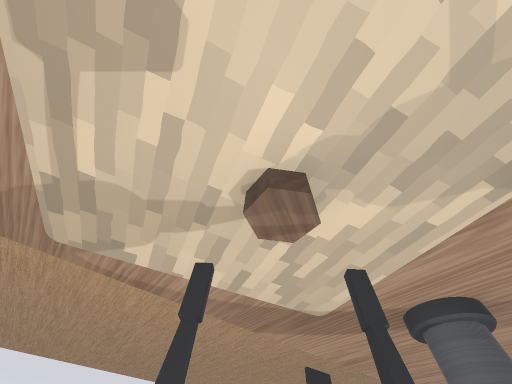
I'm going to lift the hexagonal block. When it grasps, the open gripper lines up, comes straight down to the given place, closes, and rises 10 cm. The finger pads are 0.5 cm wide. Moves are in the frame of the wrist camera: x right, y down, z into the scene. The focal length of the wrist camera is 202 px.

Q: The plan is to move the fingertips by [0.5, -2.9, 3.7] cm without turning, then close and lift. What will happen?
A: It's held firmly, and lifts cleanly.

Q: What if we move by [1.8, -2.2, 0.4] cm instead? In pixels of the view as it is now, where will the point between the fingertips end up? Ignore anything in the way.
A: [309, 229]

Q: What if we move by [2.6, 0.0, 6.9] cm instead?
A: [298, 240]

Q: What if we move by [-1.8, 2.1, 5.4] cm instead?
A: [250, 269]

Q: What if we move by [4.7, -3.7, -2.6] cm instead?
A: [392, 207]

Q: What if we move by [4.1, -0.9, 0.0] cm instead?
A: [351, 254]

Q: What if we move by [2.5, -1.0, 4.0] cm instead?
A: [305, 235]

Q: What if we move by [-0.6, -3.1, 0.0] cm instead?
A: [268, 215]

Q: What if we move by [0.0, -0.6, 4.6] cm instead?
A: [272, 239]
